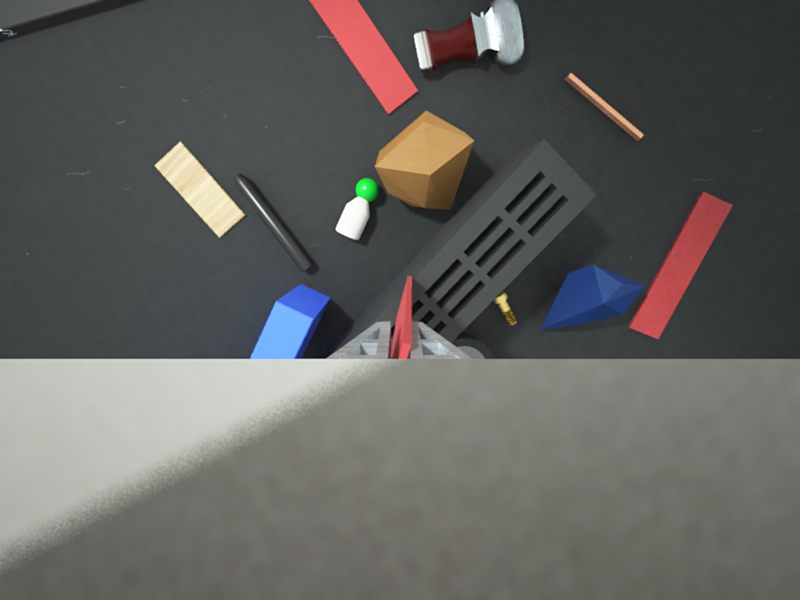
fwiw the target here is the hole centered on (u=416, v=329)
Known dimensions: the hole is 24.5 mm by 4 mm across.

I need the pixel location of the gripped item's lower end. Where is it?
(404,297)
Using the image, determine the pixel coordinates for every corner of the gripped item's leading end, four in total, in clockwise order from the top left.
(407,275), (411,276), (400,318), (396,317)
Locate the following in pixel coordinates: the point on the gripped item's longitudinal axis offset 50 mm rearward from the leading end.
(401,326)
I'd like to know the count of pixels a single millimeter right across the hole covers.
1.9
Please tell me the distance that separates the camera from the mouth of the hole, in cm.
19.5 cm
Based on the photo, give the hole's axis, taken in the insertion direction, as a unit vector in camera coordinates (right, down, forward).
[-0.02, -0.19, 0.98]
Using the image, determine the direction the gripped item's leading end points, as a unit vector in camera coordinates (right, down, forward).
[0.03, -0.21, 0.98]
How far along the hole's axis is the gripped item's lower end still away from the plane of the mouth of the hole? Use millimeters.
1 mm
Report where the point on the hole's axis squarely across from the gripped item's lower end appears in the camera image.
(416,329)
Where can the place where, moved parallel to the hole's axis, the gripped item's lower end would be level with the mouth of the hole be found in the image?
(404,296)
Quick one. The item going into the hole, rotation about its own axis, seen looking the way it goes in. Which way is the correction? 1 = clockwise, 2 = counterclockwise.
1
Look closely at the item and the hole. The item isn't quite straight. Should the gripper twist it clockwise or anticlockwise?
clockwise
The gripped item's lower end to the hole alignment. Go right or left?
right
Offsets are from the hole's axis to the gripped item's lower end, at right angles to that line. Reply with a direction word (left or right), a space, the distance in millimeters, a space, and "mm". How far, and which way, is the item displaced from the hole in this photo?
left 6 mm
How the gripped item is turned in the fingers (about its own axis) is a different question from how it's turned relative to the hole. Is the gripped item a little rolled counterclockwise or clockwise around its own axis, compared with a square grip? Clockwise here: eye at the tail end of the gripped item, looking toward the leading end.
clockwise
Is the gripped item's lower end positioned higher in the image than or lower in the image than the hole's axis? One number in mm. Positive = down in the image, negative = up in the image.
-17
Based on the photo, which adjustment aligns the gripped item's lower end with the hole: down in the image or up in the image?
down
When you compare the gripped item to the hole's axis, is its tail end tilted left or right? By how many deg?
left, 3°
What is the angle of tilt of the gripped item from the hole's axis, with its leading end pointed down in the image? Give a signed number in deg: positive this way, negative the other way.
-1
